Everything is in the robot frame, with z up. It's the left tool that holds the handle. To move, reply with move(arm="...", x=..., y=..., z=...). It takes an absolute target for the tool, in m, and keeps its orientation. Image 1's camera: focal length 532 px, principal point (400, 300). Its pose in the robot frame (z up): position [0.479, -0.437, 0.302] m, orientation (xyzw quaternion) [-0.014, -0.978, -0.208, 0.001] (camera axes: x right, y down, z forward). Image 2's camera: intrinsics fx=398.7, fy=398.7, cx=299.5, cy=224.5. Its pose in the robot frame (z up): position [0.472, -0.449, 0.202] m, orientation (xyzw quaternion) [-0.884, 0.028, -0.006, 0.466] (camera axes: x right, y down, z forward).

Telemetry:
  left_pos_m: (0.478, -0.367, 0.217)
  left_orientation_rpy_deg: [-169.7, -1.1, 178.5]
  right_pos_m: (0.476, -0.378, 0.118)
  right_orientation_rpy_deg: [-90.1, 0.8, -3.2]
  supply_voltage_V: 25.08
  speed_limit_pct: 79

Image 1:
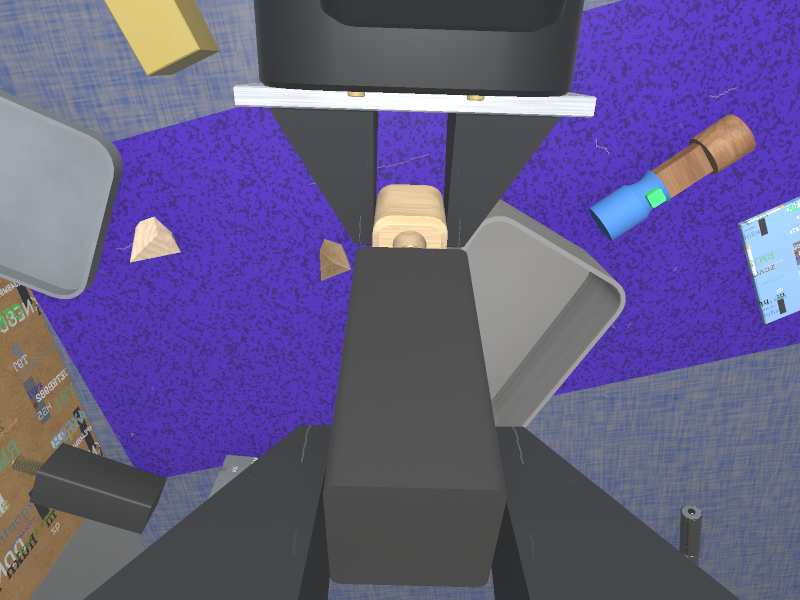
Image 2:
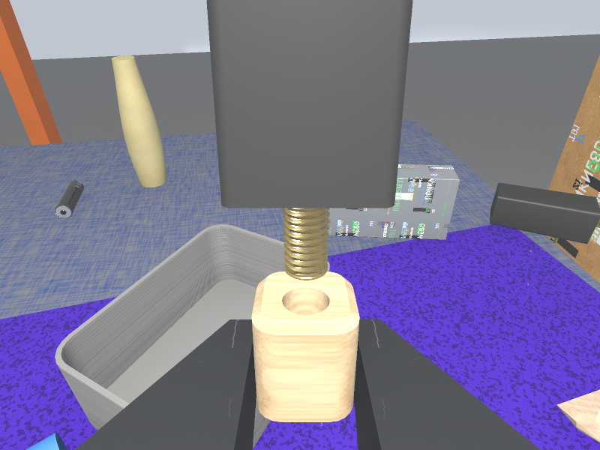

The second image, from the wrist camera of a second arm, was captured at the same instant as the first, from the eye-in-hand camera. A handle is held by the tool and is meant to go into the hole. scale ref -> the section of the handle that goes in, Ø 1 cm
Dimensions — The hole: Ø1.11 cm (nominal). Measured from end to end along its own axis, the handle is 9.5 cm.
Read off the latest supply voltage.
25.08 V
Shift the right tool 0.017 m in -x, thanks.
move(arm="right", x=0.459, y=-0.378, z=0.118)
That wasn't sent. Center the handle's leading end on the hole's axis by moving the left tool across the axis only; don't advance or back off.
move(arm="left", x=0.478, y=-0.367, z=0.217)
